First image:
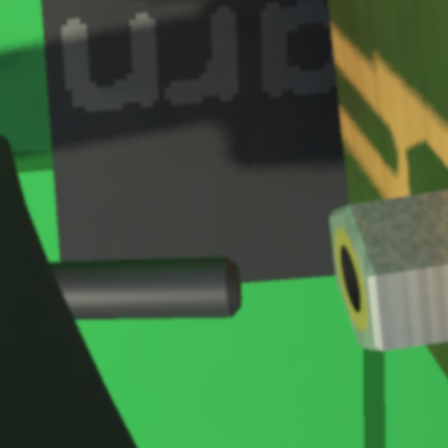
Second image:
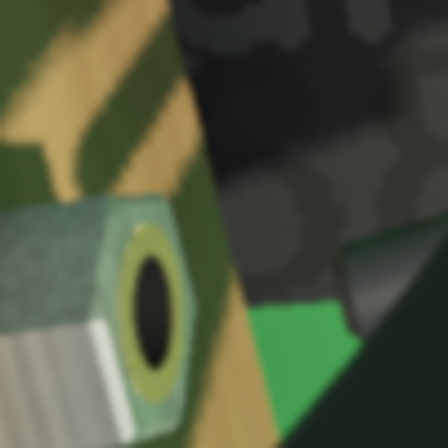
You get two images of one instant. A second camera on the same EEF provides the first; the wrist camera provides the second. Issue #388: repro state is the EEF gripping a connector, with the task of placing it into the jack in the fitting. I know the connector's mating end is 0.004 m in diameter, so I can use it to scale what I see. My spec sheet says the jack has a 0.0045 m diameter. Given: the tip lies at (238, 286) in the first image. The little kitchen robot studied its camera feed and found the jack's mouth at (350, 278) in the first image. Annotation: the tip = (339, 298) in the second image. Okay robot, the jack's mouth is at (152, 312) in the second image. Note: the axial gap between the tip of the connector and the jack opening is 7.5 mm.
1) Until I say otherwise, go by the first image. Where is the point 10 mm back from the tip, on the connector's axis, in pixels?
(93, 289)

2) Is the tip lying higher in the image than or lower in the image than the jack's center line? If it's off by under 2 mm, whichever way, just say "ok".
ok

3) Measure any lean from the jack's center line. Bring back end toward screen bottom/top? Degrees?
Toward screen bottom, 7°

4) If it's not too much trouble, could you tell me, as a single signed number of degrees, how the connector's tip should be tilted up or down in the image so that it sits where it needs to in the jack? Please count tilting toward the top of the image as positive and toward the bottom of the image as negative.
+7°

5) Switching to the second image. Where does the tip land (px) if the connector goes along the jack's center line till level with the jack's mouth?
(156, 326)

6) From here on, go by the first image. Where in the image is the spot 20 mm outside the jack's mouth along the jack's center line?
(56, 323)

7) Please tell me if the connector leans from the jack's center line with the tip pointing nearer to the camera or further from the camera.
Nearer

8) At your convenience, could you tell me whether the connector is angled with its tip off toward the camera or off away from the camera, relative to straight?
Toward

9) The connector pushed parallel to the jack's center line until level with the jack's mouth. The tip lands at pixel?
(350, 269)
